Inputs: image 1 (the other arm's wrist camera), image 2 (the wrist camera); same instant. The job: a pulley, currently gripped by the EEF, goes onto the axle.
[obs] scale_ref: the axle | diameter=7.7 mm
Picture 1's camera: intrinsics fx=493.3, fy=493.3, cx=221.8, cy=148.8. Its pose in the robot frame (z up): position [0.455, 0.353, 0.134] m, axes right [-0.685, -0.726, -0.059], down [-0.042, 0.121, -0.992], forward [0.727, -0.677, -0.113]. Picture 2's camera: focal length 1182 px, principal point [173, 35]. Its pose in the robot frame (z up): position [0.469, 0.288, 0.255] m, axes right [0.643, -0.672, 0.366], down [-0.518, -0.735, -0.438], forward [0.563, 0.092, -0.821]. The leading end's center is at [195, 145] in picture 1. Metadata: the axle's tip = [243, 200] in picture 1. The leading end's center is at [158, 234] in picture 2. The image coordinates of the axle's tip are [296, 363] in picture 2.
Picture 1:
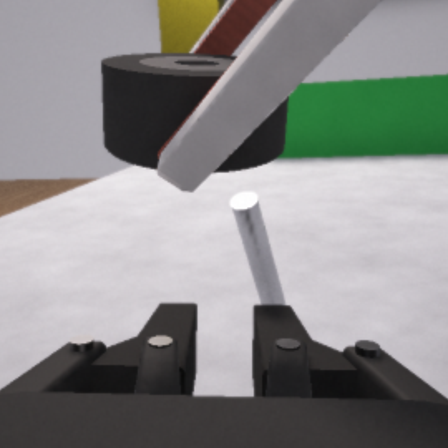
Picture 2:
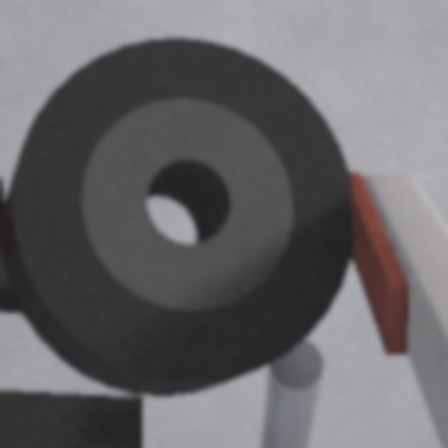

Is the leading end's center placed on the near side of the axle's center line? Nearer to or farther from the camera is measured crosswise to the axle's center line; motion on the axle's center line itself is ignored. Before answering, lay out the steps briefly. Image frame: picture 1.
Picture 1: leading end at [195, 145], axle at [243, 200]
Picture 2: leading end at [158, 234], axle at [296, 363]
Let g be the gap along the axis, d the offset away from picture 1's camera, and s the offset to the right in picture 1
s ≈ -7.5 mm
In picture 1 it looks 14.4 mm out along the axis: 0.82 g + 0.57 d + 0.02 s = 14.4
In picture 2 it looks -18.9 mm across the axis (right is positive): 0.93 d + 0.37 s = -18.9
Solving: g = 29.8 mm, d = -17.3 mm
Answer: Yes

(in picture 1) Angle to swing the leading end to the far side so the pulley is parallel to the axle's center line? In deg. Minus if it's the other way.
10

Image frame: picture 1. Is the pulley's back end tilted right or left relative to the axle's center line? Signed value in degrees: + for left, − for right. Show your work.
Leading end at [195, 145]
10 mm back along its center line: [196, 99]
If it were straight, that would be at [181, 104]
The difference has a component of 14.9 px right
At about 4.76 px/mm, that's 14.9 / 4.76 = 3.1 mm
Its back end leans asin(3.1 / 10) = 18° that way, so its leading end points left
Answer: -18

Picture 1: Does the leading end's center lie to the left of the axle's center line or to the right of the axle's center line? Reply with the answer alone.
Left
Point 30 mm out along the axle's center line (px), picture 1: [216, 104]
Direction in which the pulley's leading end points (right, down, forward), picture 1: [-0.04, 0.96, 0.28]
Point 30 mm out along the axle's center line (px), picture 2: [310, 263]
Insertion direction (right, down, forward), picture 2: [0.02, 0.62, 0.79]
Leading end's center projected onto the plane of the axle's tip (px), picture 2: [165, 335]
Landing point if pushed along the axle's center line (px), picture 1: [228, 247]
